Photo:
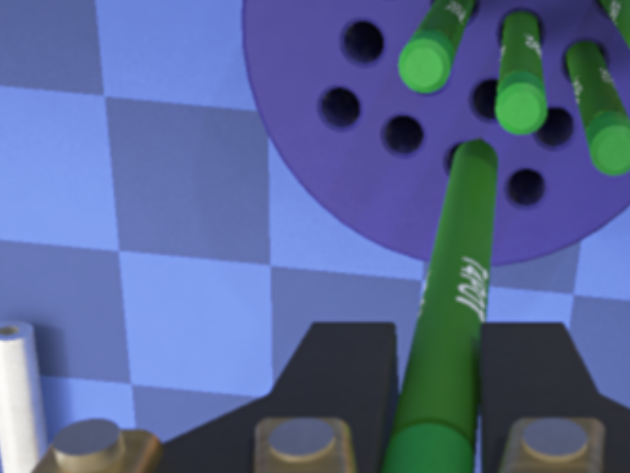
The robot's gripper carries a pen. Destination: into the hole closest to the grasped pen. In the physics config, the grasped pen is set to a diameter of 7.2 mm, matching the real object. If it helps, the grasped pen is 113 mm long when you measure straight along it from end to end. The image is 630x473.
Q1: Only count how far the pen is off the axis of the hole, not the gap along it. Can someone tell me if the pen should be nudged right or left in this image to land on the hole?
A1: It should be nudged right.
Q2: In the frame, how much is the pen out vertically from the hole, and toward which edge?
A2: 2 mm, toward the top edge
